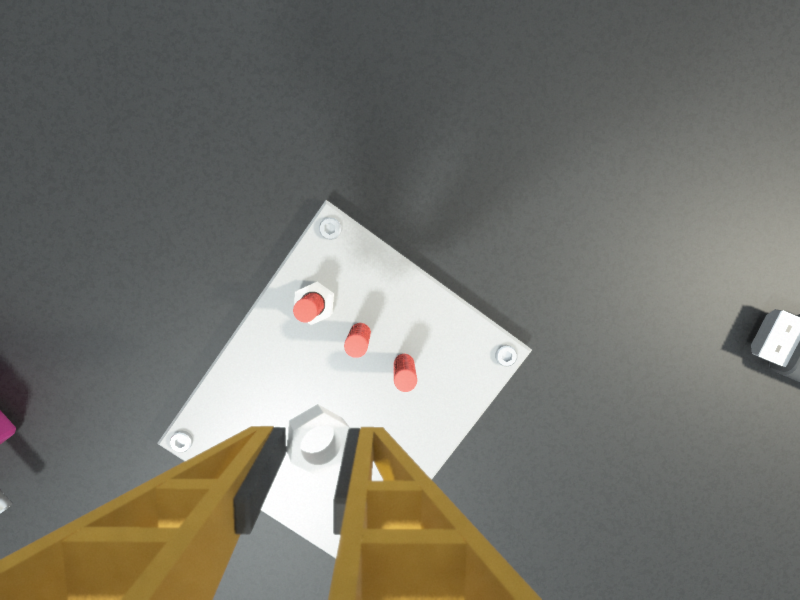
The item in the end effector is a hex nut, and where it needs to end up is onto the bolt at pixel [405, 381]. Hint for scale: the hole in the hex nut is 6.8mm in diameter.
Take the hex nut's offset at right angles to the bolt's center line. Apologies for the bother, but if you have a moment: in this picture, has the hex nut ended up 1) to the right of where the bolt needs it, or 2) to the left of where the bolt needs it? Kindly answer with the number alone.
2

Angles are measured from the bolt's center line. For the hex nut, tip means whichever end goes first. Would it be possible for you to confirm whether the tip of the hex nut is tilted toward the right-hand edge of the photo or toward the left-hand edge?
It is tilted toward the left-hand edge.

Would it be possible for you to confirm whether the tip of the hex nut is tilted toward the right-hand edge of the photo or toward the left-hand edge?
It is tilted toward the left-hand edge.

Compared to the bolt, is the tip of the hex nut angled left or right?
Left.
